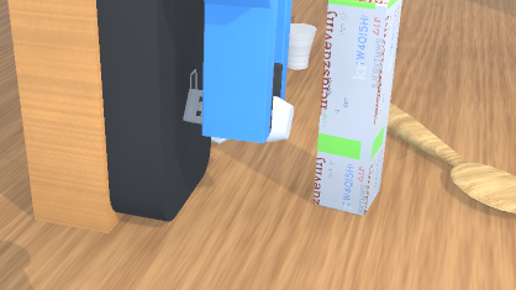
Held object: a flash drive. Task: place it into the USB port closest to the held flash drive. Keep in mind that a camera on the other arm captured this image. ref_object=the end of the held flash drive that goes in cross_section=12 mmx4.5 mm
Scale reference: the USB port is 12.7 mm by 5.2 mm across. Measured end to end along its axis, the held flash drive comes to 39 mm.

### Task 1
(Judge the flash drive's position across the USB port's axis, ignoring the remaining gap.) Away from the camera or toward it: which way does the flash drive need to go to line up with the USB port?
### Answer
away

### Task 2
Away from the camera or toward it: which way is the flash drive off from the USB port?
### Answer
toward

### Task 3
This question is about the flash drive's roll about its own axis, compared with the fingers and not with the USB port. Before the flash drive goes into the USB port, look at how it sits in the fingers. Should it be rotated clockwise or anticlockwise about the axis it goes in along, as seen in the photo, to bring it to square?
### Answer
It should be rotated anticlockwise.

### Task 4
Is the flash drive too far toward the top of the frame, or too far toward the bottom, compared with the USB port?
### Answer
Too far toward the bottom

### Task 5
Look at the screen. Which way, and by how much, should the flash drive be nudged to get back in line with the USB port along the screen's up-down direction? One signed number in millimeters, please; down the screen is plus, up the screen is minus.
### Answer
-6 mm

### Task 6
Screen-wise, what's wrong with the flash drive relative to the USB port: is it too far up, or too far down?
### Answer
It's too far down on the screen.

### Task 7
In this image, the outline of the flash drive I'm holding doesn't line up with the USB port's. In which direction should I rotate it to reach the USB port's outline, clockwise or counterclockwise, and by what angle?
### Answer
Counterclockwise, 31°.

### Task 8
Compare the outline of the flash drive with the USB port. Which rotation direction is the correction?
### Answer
Counterclockwise

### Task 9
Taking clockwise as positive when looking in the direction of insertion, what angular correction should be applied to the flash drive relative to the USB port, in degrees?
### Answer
-31°

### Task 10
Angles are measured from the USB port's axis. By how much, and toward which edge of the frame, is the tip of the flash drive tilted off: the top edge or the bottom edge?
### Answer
2° toward the top edge

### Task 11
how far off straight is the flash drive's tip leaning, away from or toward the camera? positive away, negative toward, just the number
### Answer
+4°
